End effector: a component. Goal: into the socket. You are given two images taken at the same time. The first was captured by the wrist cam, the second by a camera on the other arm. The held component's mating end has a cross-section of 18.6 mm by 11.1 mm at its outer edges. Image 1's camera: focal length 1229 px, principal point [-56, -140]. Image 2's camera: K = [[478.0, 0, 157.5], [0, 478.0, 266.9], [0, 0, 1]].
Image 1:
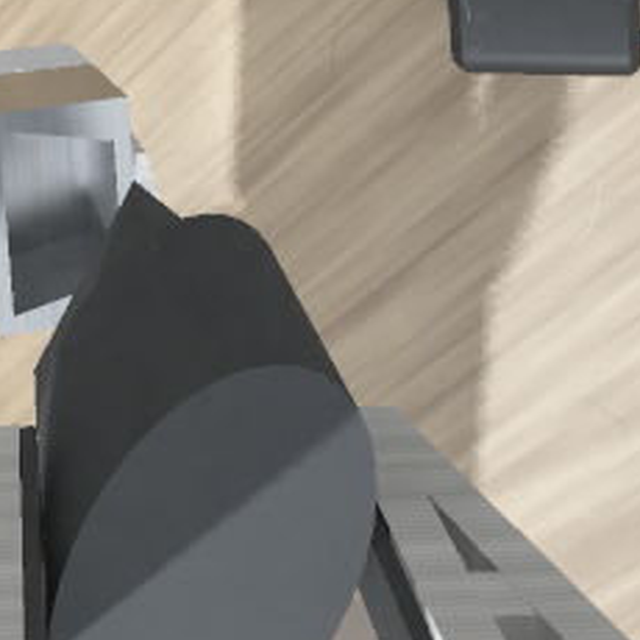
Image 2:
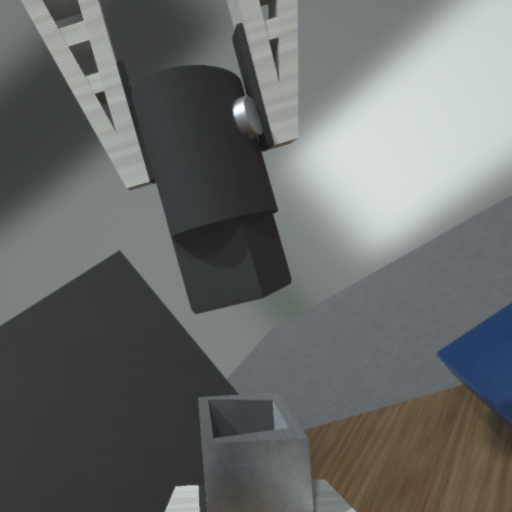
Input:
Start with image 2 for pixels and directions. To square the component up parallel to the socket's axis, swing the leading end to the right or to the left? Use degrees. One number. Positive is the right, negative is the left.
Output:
-11
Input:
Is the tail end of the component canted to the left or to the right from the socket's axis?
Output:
Left
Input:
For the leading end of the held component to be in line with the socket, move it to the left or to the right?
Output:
Left
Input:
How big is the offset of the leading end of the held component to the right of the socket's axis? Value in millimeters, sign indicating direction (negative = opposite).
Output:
1.9
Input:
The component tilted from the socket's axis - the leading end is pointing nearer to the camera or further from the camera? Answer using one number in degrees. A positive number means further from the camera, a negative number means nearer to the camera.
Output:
0
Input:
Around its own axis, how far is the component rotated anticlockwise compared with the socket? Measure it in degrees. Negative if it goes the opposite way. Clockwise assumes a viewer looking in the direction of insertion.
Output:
-31
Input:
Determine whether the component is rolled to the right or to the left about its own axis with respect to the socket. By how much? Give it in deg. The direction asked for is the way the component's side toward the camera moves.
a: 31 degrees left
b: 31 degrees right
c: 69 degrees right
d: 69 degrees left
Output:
a
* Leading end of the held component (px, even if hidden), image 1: [141, 300]
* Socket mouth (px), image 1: [62, 216]
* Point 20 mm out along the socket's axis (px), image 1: [120, 304]
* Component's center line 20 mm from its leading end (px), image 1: [173, 427]
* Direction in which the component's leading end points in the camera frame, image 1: [0.05, -0.08, 1.00]
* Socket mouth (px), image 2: [244, 414]
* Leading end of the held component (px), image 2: [248, 297]
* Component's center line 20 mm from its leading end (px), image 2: [215, 181]
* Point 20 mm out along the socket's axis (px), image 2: [236, 295]
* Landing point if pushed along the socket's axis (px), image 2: [256, 414]
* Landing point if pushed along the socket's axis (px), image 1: [81, 215]
